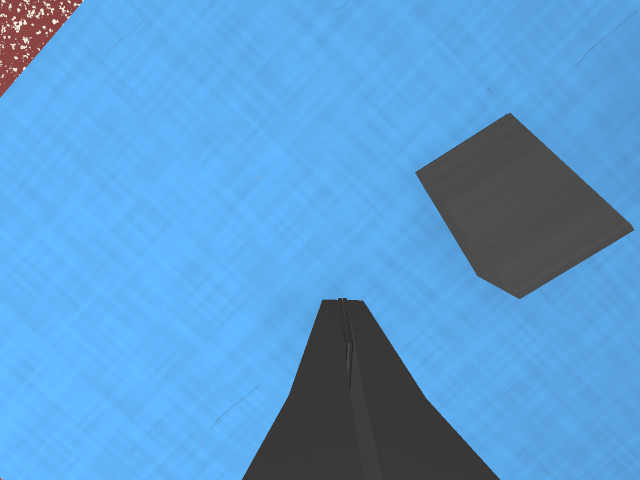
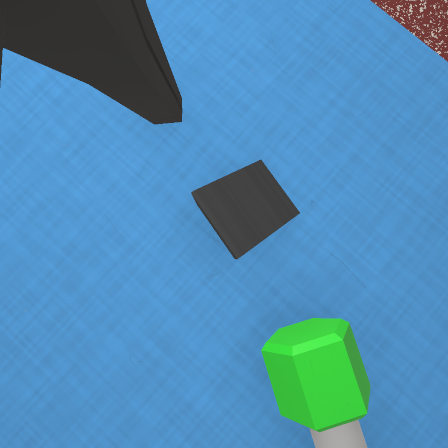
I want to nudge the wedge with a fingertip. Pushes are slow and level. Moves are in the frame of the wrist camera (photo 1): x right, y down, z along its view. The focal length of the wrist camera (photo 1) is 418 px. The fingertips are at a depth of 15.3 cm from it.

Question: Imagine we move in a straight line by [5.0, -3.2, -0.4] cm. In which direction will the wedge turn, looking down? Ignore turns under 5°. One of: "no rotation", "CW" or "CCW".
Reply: no rotation
